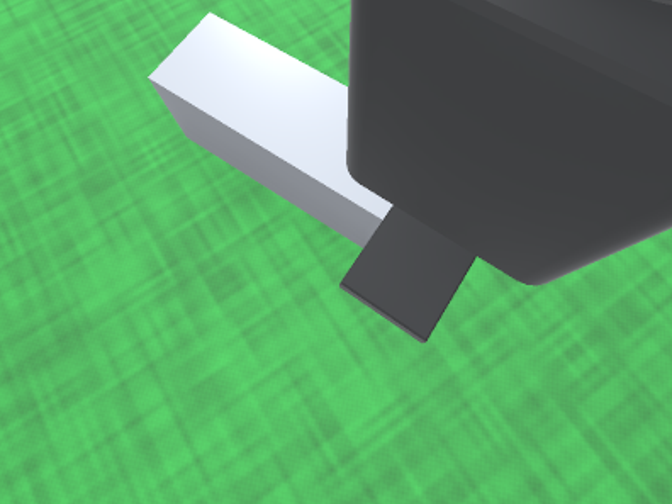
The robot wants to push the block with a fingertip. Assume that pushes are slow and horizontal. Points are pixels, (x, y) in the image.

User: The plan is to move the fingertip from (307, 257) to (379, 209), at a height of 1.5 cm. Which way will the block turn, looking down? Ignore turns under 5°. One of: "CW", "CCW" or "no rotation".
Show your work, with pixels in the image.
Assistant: In the image, it goes mostly right.
The center of mass is at (293, 136). Projected to the push's height, it's at (296, 147).
The push's line passes below the center of mass.
Pushing right, below the center of mass, turns it counterclockwise.
Answer: CCW
